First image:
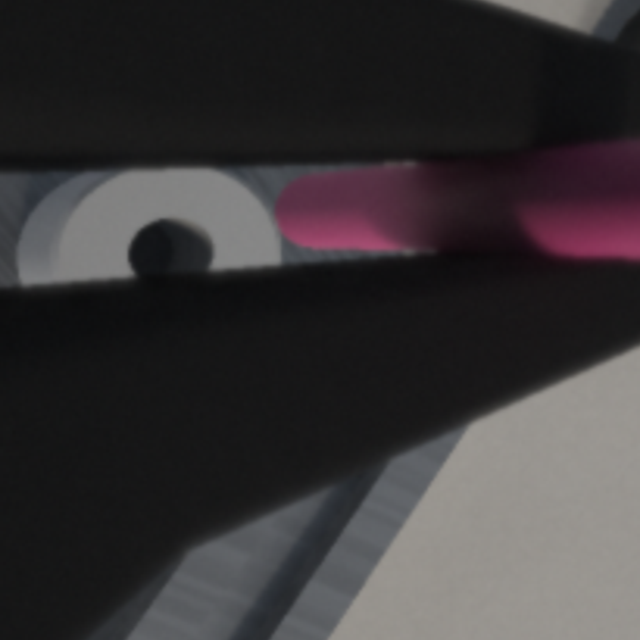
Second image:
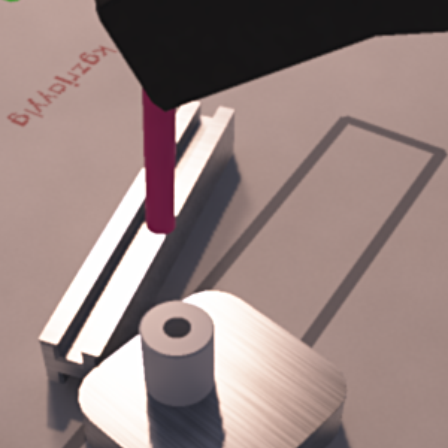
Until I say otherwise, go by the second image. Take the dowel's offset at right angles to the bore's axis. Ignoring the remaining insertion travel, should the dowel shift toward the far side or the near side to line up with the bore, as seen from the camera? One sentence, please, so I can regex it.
It should shift toward the far side.

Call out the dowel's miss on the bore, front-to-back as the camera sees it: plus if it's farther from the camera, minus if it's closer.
-2.8 mm

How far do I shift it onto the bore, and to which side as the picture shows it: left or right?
1.7 mm to the right

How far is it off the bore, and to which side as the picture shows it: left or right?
1.7 mm to the left

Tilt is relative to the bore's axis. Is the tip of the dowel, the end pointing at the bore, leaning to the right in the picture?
No
